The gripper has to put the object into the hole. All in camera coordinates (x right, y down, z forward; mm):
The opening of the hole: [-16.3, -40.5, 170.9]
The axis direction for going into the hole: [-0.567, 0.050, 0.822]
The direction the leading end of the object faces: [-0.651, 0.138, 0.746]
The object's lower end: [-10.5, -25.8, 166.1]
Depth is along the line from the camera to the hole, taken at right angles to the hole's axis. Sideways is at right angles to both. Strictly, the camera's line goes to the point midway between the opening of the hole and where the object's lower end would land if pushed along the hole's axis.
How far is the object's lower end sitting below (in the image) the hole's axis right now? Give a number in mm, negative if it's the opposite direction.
14.4

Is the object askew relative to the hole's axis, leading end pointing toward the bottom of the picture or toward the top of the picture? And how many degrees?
down, 2 degrees

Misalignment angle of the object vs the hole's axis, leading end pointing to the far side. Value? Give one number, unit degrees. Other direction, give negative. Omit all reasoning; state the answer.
-8
